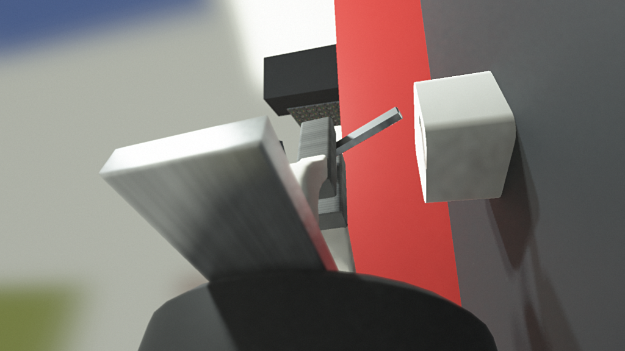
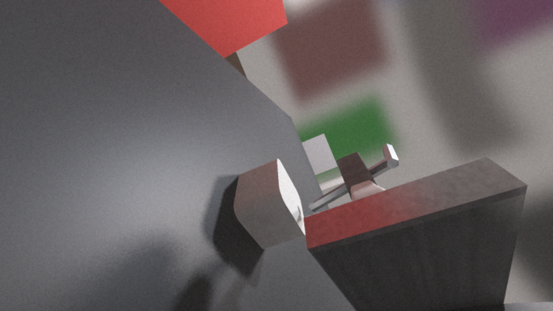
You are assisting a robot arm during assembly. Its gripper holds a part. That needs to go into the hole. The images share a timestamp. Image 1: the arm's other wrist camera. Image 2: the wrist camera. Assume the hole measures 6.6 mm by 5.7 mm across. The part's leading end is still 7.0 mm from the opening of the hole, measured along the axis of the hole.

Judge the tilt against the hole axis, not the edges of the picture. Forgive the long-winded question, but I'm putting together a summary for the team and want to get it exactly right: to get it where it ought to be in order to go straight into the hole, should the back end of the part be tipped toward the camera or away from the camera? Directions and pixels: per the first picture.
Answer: Toward
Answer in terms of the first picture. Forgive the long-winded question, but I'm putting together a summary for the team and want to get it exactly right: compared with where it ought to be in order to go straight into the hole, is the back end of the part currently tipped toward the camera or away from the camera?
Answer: Away
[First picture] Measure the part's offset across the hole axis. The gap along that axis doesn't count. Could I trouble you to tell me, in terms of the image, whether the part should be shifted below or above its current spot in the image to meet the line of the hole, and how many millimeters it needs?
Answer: Below, 5.0 mm
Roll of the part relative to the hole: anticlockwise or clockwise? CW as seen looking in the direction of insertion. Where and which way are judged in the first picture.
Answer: Clockwise
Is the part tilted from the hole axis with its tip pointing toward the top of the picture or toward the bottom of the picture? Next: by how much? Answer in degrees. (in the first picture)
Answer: Up, 23°
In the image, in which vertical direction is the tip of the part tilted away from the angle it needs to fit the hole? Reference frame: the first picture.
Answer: Up
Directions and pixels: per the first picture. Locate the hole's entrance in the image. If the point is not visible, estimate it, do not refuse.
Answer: (420, 123)
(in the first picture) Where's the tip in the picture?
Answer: (399, 112)
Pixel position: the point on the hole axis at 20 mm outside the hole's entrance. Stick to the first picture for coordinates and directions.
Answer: (366, 129)
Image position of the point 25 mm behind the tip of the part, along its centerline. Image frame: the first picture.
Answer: (344, 144)
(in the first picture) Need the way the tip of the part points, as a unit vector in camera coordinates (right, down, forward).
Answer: [0.80, -0.46, -0.38]
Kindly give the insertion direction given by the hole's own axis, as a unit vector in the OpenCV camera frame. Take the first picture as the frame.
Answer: [0.97, -0.09, -0.24]
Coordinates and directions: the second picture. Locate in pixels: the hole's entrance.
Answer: (299, 210)
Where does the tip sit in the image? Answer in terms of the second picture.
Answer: (311, 208)
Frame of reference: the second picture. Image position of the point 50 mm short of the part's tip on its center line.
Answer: (381, 167)
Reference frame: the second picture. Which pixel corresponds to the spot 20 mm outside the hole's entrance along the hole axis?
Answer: (329, 199)
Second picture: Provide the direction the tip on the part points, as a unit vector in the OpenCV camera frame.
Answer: [-0.67, 0.56, 0.49]
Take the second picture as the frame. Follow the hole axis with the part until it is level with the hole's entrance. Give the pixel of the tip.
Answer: (301, 211)
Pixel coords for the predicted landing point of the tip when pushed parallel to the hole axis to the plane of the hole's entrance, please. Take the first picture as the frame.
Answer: (419, 109)
